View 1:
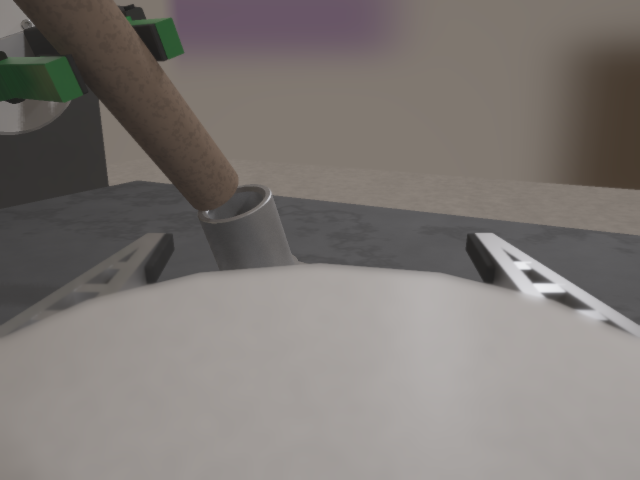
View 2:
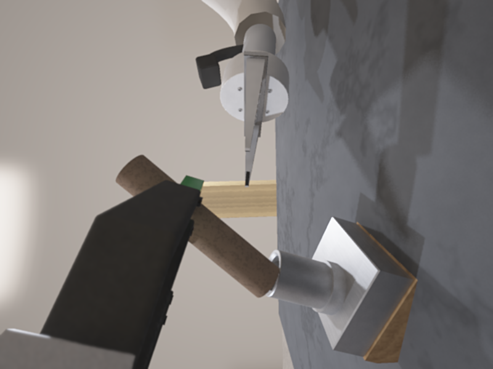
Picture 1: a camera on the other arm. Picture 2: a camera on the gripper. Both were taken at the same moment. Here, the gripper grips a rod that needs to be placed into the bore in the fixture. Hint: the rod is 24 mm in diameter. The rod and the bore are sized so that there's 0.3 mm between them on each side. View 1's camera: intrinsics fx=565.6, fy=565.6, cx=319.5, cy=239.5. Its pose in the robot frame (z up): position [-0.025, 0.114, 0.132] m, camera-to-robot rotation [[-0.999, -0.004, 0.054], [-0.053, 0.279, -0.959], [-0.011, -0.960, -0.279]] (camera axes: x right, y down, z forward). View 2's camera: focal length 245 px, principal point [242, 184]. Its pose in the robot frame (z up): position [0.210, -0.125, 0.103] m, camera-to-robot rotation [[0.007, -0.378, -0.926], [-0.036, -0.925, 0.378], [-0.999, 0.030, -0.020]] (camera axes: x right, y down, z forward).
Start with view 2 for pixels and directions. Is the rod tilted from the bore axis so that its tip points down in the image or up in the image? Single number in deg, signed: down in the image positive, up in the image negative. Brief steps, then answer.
Tip at [267, 281]
50 mm back along its center line: [209, 234]
If it were straight, that would be at [194, 262]
The difference has a component of 31.3 px up in the image
At about 1.6 px/mm, that's 31.3 / 1.6 = 19.6 mm
Its tail end leans asin(19.6 / 50) = 23° that way, so its tip points down in the image
Answer: 23
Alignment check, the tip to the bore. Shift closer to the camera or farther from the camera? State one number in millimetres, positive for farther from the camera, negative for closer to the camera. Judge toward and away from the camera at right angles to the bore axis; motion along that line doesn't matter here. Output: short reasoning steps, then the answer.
View 2: tip at [267, 281], bore at [271, 272]
View 1: tip at [213, 188], bore at [234, 202]
Let g be the gap along the axis, d the offset away from view 2's camera, and s the offset downward in view 2
s ≈ 6.7 mm
In view 2 it looks 1.7 mm out along the axis: 0.95 g + 0.32 d - 0.01 s = 1.7
In view 1 it looks -6.2 mm across the axis (right is positive): 0.93 d + 0.37 s = -6.2
Solving: g = 5.0 mm, d = -9.3 mm
Answer: 9.3
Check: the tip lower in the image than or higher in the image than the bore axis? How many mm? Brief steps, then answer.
Tip at [267, 281], bore at [271, 272]
Gap along the axis ≈ 4.9 mm
Pushed straight in, it lands at [274, 283]
Its miss has a component of 10.2 px down in the image
Scale that way ≈ 1.52 px/mm
Offset = 10.2 / 1.52 = 6.7 mm
Answer: 6.7 mm lower
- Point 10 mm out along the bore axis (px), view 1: [226, 181]
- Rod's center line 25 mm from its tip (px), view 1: [183, 150]
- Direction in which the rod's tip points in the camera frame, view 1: [0.34, 0.54, 0.77]
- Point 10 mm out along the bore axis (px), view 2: [258, 268]
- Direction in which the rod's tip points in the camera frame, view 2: [0.76, 0.65, 0.07]
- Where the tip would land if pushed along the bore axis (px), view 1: [217, 198]
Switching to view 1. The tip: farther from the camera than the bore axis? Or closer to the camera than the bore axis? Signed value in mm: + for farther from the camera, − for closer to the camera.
9.8
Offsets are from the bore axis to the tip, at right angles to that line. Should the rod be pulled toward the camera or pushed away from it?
pulled
